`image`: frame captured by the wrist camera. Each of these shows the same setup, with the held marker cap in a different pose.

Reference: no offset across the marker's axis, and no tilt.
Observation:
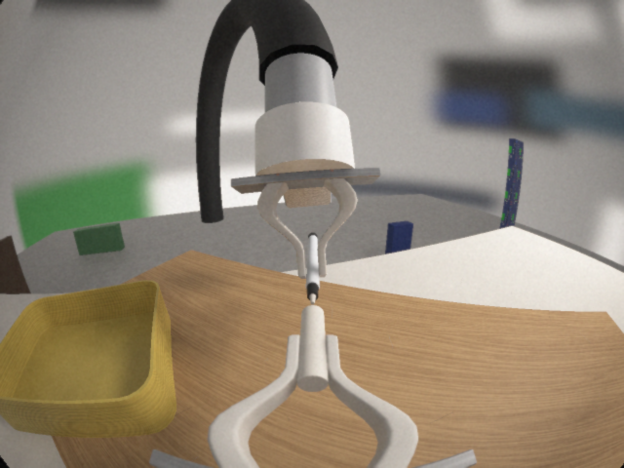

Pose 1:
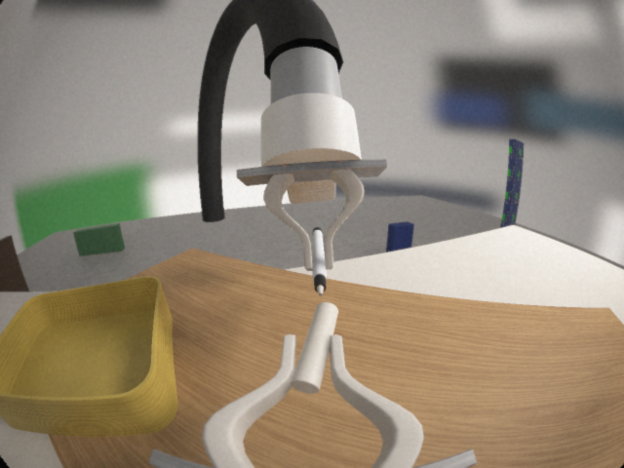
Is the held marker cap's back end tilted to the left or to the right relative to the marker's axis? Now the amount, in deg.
14° left
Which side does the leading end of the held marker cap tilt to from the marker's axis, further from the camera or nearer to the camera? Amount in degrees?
9° nearer
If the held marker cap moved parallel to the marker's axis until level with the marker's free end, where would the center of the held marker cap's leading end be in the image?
[326, 299]

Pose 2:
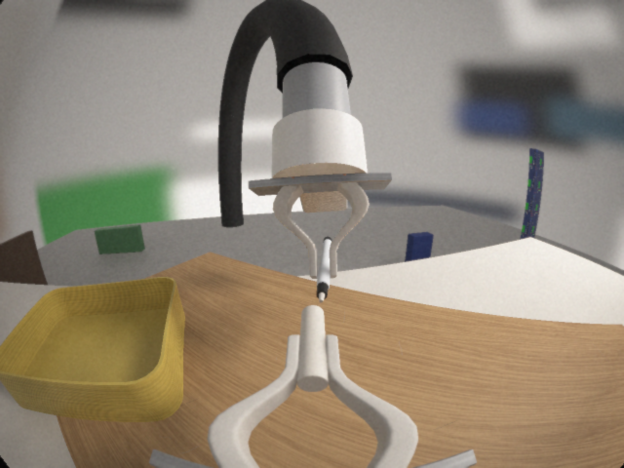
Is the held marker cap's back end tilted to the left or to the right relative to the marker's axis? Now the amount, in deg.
5° right
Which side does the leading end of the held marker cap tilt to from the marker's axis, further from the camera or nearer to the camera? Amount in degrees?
2° nearer
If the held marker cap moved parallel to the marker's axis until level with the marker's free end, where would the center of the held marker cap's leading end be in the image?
[314, 299]

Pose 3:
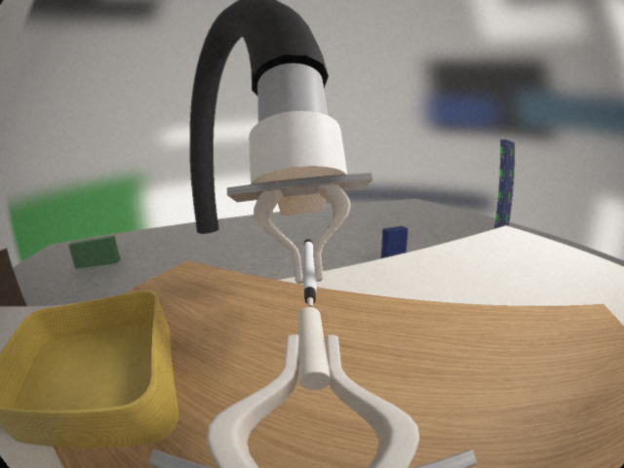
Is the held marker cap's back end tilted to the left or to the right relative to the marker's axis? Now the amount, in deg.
2° right
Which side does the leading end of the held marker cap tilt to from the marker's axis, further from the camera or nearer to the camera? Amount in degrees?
2° further
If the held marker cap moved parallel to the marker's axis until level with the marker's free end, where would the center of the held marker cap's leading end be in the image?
[308, 304]

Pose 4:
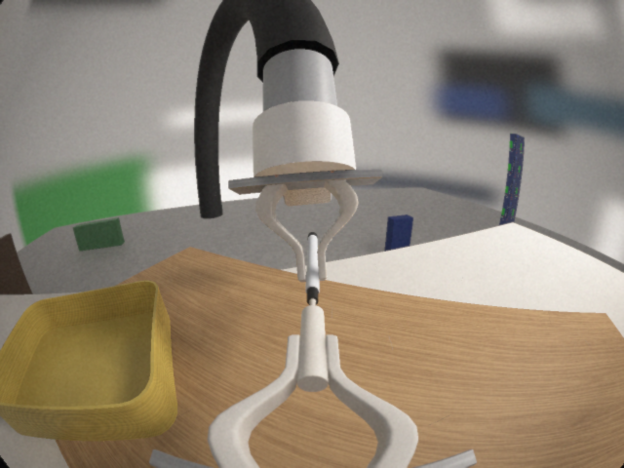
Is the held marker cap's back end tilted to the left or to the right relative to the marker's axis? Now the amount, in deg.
0°
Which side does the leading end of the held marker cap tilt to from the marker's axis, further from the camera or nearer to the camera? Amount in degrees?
2° further
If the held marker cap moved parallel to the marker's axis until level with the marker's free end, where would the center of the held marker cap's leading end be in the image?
[312, 305]

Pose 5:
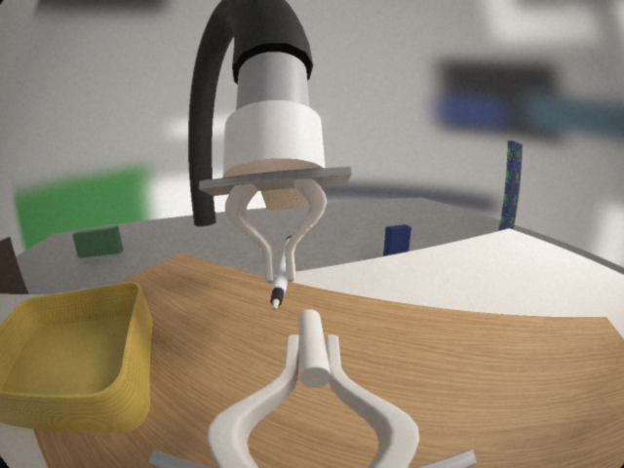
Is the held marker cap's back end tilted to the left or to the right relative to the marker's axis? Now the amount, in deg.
2° right
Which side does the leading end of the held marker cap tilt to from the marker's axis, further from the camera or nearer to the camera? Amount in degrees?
8° further
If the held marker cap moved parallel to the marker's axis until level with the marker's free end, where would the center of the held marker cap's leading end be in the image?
[309, 315]

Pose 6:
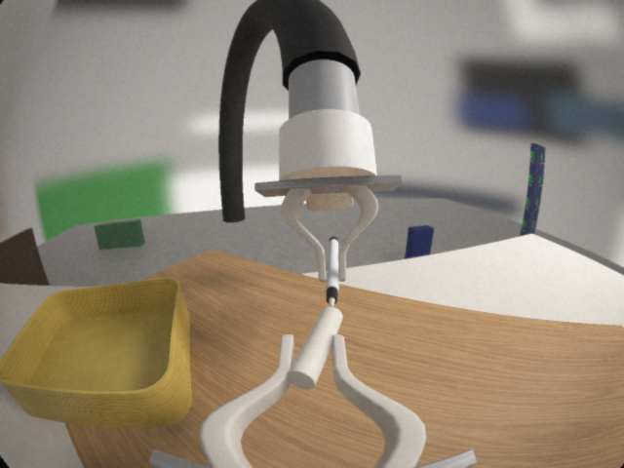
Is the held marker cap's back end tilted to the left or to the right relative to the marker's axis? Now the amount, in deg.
14° left
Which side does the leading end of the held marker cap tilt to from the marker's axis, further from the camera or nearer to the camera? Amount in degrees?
1° further
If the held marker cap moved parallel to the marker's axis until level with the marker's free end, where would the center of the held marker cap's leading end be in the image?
[332, 301]

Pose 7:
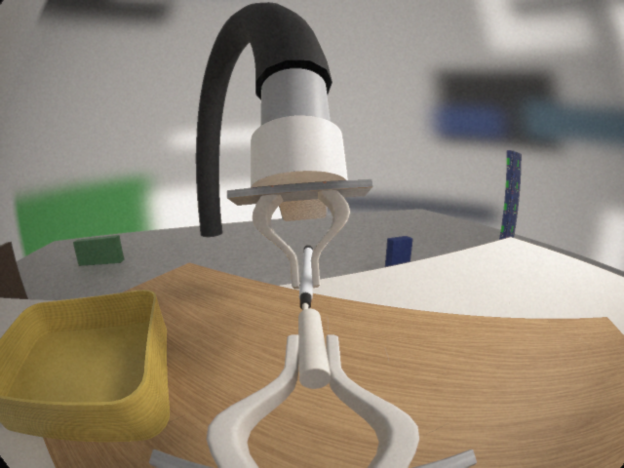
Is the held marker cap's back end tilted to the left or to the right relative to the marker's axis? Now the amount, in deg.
3° right
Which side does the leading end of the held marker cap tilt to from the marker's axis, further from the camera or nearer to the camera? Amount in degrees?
4° further
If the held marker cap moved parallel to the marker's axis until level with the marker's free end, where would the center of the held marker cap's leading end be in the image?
[309, 309]
